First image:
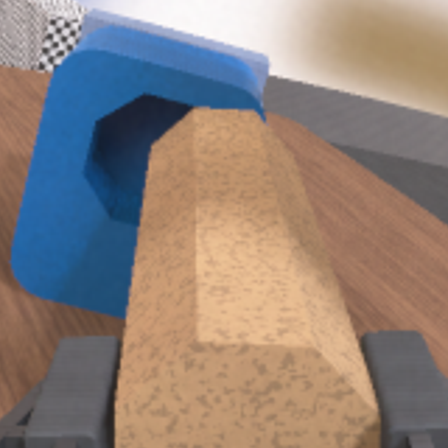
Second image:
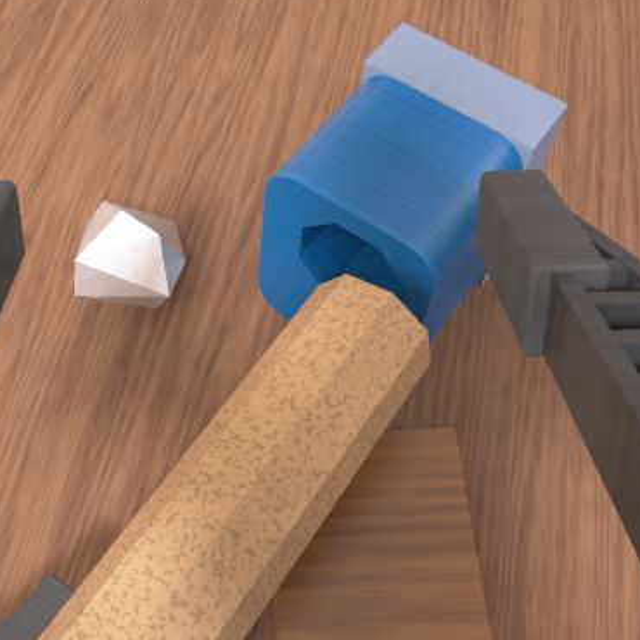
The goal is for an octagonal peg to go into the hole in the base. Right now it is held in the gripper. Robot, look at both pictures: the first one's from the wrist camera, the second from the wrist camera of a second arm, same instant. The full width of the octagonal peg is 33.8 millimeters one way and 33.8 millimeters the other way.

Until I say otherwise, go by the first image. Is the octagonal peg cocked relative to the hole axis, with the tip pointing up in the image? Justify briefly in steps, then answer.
Tip at [220, 176]
50 mm back along its center line: [226, 249]
If it were straight, that would be at [221, 243]
The difference has a component of 6.3 px down in the image
At about 4.83 px/mm, that's 6.3 / 4.83 = 1.3 mm
Its back end leans asin(1.3 / 50) = 1° that way, so its tip points up in the image
Final answer: yes

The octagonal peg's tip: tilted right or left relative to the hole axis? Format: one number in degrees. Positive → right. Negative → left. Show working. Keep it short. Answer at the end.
Tip at [220, 176]
50 mm back along its center line: [226, 249]
If it were straight, that would be at [221, 243]
The difference has a component of 5.8 px right
At about 5.13 px/mm, that's 5.8 / 5.13 = 1.1 mm
Its back end leans asin(1.1 / 50) = 1° that way, so its tip points left
Final answer: -1

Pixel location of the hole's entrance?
[155, 164]

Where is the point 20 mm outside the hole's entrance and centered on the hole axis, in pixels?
[150, 185]

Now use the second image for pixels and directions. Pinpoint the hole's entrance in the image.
[350, 272]

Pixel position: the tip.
[373, 323]

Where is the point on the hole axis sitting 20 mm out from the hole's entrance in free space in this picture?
[310, 319]

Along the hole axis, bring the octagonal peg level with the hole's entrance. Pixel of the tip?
[399, 291]

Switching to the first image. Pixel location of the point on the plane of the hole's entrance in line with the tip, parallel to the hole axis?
[220, 163]
